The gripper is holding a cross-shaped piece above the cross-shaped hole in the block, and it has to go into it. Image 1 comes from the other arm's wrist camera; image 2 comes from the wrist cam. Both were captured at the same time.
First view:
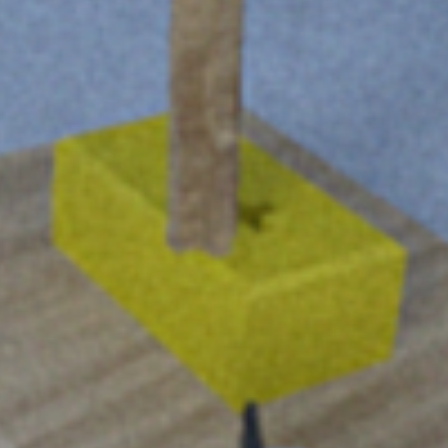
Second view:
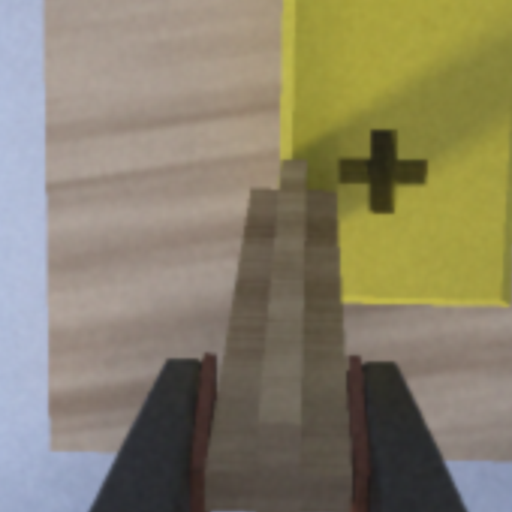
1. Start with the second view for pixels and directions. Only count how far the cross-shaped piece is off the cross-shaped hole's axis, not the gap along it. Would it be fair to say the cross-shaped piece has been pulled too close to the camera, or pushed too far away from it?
pushed
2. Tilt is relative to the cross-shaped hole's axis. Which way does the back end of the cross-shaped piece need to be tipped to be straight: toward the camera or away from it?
The back end needs to be tipped away from the camera.
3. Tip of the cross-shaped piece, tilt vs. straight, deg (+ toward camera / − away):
-4°
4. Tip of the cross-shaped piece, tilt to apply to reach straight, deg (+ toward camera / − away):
4°
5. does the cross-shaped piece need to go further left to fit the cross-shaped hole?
no
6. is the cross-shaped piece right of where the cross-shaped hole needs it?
no
